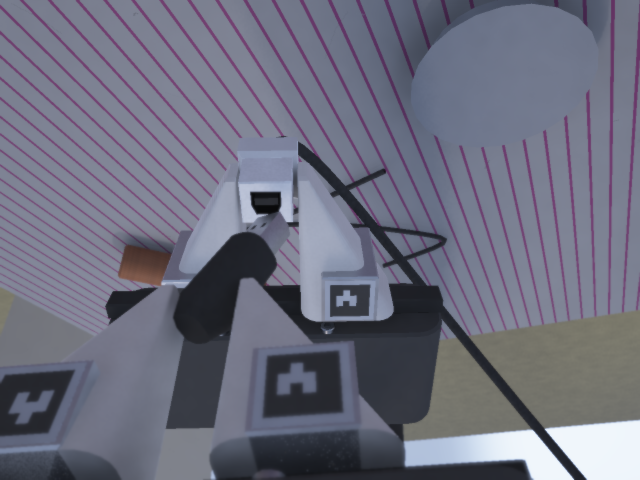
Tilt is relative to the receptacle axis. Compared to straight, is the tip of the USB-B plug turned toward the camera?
Yes
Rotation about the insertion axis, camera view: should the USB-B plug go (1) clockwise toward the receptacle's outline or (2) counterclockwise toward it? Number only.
1
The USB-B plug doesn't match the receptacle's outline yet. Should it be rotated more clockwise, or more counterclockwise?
It should be rotated more clockwise.
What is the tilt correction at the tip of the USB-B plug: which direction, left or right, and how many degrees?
Left, 25°
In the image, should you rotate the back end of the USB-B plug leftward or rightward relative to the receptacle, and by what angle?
Rightward, 25°
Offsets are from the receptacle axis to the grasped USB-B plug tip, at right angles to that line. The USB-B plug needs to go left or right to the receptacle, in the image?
Left
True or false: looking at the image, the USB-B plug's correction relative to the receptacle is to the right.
False
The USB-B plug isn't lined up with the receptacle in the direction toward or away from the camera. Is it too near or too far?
Too far
